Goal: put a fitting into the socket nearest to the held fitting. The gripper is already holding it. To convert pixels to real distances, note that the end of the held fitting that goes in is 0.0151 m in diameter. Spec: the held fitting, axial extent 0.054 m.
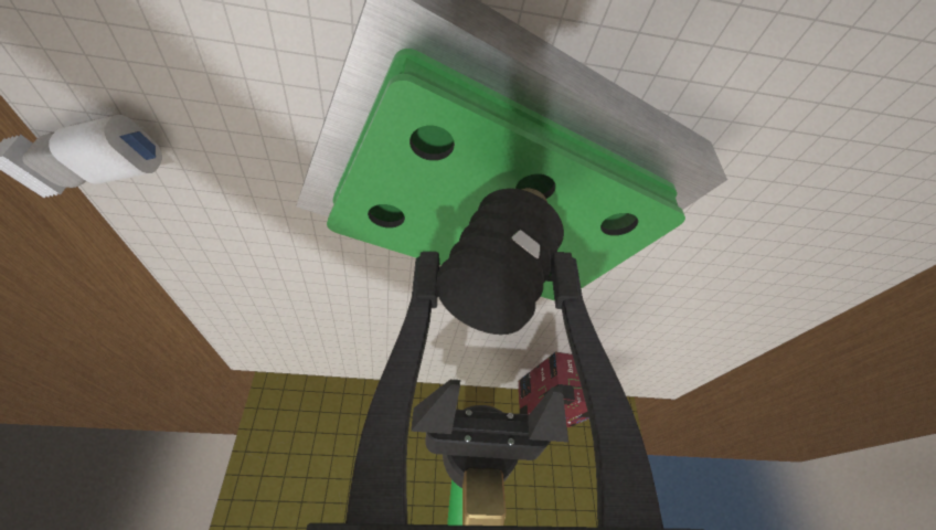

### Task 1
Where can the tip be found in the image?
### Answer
[530, 203]
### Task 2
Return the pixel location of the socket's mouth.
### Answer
[535, 188]
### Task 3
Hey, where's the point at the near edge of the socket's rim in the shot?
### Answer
[534, 174]
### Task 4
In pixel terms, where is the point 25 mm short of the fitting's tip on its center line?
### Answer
[510, 243]
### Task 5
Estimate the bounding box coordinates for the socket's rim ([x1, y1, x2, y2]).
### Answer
[515, 174, 555, 202]
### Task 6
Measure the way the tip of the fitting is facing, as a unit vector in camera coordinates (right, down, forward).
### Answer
[0.39, -0.68, 0.62]
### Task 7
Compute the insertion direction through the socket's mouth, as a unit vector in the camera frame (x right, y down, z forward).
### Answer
[0.01, -0.83, 0.55]
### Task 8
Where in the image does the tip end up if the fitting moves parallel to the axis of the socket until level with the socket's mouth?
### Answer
[529, 187]
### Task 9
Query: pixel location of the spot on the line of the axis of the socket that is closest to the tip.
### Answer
[537, 204]
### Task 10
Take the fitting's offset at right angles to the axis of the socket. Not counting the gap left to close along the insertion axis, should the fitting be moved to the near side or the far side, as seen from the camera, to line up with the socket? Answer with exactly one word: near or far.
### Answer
far
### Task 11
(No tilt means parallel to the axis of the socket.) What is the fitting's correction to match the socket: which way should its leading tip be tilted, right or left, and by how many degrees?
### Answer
Left, 20 degrees
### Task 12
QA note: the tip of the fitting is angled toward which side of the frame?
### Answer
Right
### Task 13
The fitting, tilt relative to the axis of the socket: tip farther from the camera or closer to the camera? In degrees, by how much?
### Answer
13 deg farther
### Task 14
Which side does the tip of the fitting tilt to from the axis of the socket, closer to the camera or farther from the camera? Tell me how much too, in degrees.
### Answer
13 deg farther
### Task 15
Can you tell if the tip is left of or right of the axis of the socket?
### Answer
left
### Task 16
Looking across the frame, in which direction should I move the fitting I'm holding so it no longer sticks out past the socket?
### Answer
To the right.
